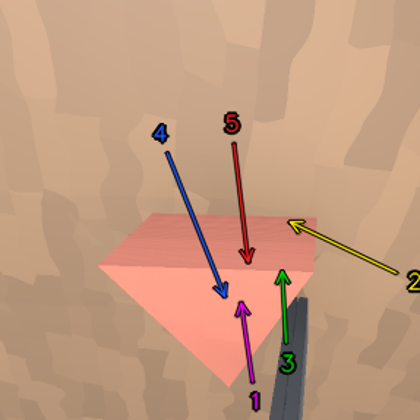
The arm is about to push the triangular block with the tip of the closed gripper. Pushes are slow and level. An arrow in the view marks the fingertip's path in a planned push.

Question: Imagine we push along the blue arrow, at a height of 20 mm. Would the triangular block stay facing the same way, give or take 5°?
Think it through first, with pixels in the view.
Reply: The push goes from (167, 152) to (224, 296).
In the view, it goes mostly down.
The center of mass is at (228, 281). Projected to the push's height, it's at (223, 294).
The push's line passes through the center of mass.
Pushing down, through the center of mass, slides it with almost no turn.
Answer: Yes.
